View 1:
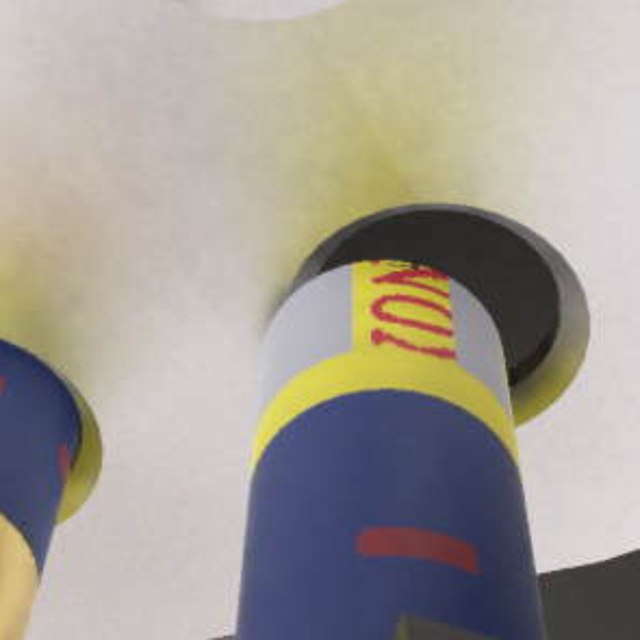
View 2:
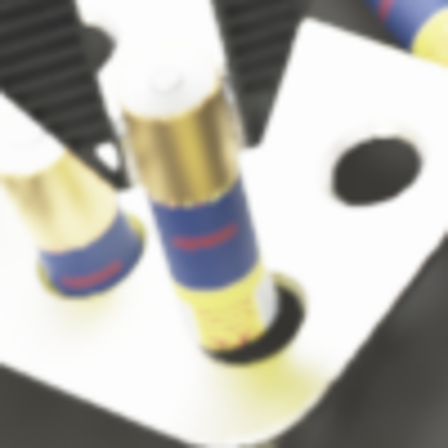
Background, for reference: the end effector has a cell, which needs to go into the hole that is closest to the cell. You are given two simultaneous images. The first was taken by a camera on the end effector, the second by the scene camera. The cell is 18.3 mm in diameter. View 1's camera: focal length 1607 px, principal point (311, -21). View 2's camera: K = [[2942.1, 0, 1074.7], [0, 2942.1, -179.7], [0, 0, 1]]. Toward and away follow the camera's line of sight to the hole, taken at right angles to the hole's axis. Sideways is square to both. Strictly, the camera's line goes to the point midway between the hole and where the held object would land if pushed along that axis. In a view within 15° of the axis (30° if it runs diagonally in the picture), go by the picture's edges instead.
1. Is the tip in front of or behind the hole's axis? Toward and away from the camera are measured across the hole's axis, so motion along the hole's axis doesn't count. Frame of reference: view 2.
behind
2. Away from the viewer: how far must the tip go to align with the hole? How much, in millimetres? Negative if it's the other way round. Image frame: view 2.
-3.3
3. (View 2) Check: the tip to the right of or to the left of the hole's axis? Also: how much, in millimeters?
3.4 mm left
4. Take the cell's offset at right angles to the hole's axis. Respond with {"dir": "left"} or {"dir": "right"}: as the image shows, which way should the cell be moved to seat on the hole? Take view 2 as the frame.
{"dir": "right"}
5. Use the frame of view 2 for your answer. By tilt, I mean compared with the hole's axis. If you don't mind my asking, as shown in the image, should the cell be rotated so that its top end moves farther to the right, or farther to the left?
Its top end should move 7° farther to the left.
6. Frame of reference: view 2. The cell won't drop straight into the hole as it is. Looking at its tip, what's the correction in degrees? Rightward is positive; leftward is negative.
+7°
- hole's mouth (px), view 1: (435, 329)
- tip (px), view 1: (382, 363)
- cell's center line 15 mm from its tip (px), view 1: (385, 491)
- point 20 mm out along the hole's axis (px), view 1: (438, 531)
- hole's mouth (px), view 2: (252, 317)
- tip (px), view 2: (228, 310)
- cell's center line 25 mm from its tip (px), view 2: (205, 226)
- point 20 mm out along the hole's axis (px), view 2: (221, 255)
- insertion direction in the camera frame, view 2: [0.09, 0.70, 0.71]
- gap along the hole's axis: 1.2 mm
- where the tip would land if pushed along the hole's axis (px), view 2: (230, 313)
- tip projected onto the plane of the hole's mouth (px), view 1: (382, 353)
